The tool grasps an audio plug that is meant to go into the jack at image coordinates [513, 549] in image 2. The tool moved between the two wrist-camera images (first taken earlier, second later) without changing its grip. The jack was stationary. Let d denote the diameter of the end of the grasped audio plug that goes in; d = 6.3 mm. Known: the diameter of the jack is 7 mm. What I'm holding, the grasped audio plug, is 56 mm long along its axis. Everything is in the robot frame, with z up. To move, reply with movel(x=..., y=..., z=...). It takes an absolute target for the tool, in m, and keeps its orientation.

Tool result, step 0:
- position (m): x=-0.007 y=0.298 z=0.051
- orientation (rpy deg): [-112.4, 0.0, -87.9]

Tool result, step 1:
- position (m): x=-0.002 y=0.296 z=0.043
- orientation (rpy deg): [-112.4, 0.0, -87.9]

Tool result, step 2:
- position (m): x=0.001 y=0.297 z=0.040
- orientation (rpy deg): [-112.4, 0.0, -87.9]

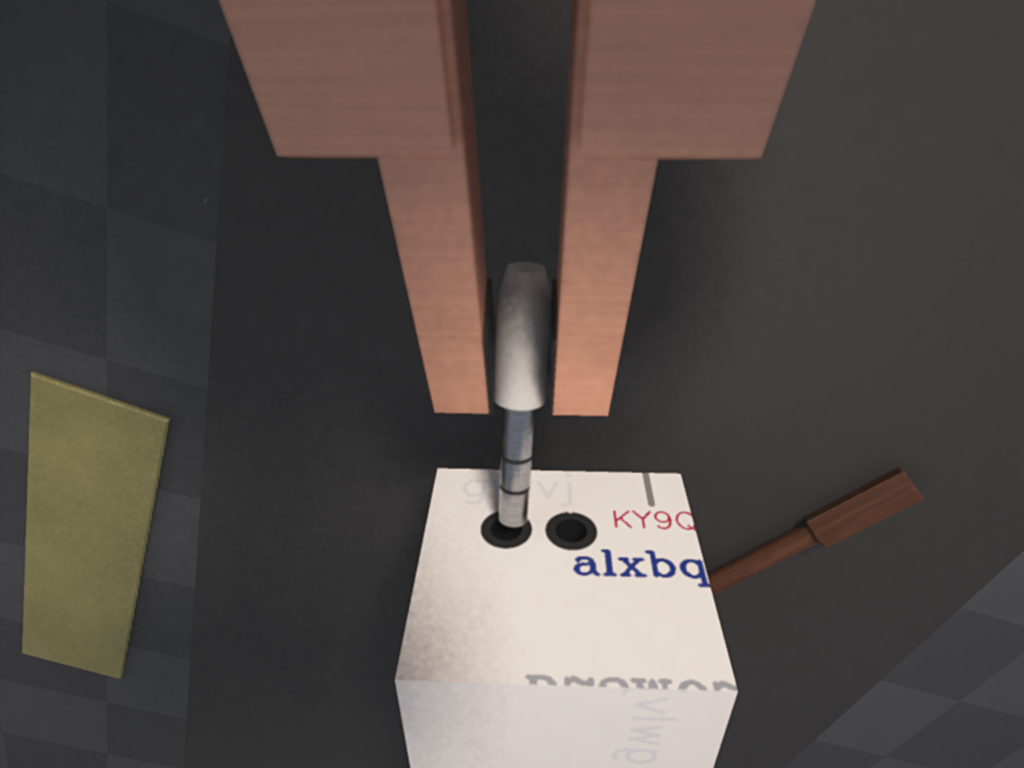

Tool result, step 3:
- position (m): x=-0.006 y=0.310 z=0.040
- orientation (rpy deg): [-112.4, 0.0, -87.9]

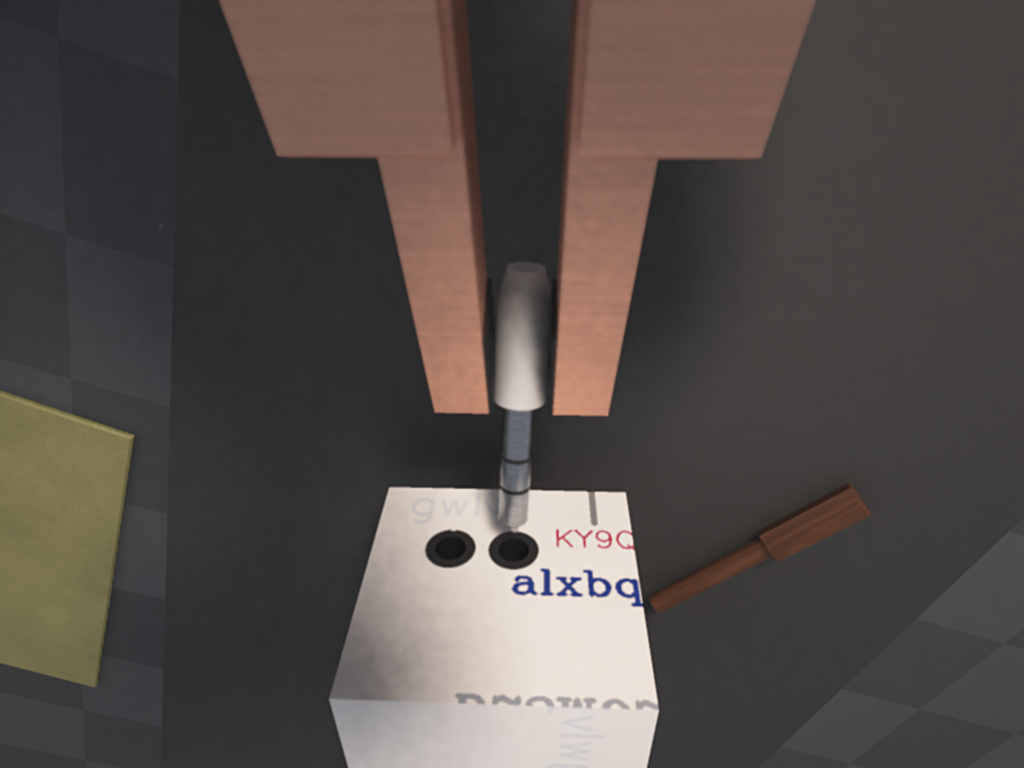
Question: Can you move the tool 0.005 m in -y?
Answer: movel(x=-0.006, y=0.305, z=0.040)
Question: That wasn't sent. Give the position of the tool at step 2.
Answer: x=0.001 y=0.297 z=0.040
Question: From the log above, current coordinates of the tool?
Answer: x=-0.006 y=0.310 z=0.040
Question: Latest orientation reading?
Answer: [-112.4, 0.0, -87.9]
